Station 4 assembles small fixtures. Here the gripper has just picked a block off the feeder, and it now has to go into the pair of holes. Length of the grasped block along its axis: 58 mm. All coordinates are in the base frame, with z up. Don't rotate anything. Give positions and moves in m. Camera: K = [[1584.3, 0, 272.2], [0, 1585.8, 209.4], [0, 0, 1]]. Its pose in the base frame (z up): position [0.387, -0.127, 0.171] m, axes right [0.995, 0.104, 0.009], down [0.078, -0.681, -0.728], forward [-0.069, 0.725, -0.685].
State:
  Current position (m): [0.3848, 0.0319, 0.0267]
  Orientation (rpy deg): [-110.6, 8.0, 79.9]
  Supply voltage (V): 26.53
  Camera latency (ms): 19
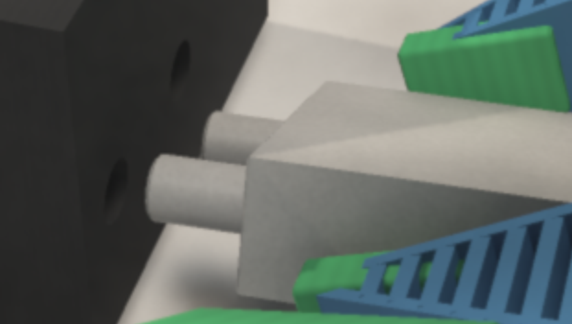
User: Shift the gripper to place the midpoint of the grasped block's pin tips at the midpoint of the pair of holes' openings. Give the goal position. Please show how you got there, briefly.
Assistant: Now at [0.3848, 0.0319, 0.0267]
Move by [-0.0058, 0.0069, -0.0001]
x: 0.3848 - 0.0058 = 0.3790
y: 0.0319 + 0.0069 = 0.0388
z: 0.0267 - 0.0001 = 0.0266
Answer: [0.3790, 0.0388, 0.0266]

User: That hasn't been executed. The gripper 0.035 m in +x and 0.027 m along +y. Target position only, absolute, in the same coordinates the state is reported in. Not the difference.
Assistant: [0.4198, 0.0589, 0.0267]
